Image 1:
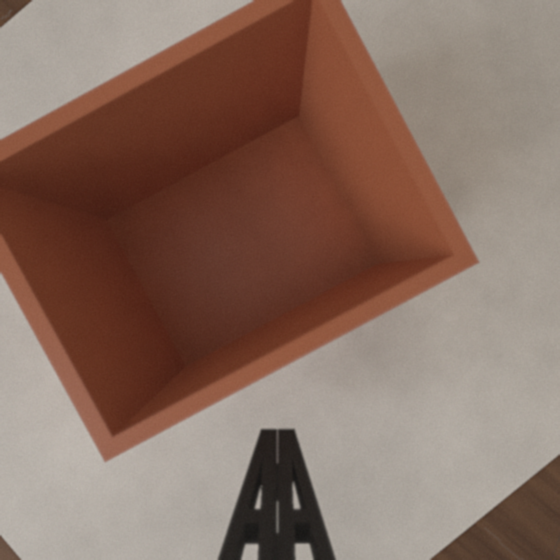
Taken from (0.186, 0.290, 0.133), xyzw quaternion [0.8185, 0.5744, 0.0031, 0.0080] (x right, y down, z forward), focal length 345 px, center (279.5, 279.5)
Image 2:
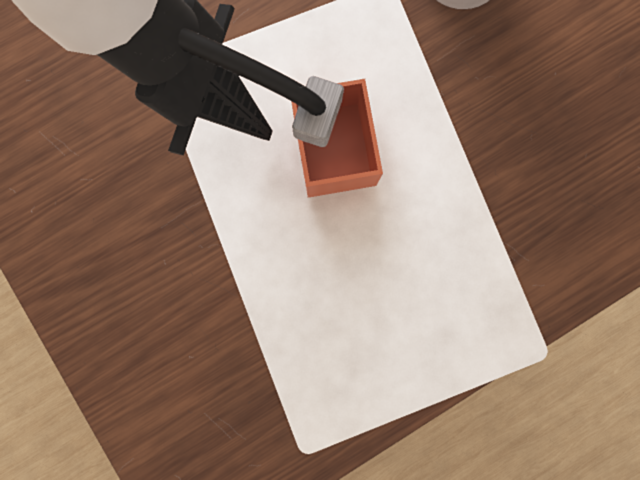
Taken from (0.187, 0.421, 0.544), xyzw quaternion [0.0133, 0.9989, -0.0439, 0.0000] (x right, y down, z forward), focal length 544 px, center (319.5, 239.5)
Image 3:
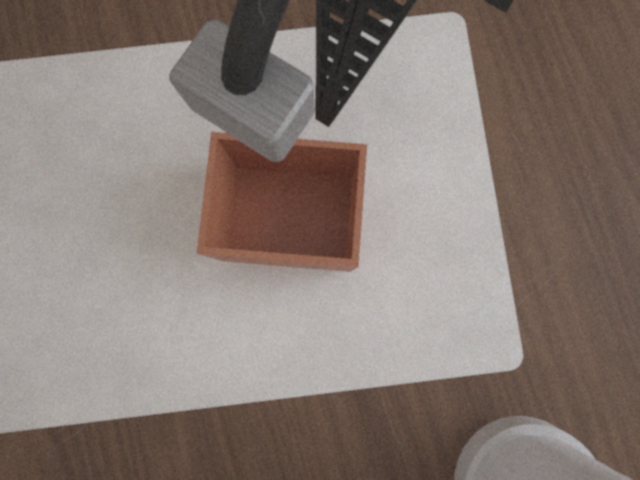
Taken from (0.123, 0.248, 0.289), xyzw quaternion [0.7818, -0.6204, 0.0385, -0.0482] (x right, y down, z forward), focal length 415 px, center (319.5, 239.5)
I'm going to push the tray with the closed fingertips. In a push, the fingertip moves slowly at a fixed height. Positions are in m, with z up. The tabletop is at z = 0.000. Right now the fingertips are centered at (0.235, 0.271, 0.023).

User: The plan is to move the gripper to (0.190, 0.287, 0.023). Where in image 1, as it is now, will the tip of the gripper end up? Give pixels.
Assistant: (277, 288)

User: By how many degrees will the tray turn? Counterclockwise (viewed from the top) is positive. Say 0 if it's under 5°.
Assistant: 8
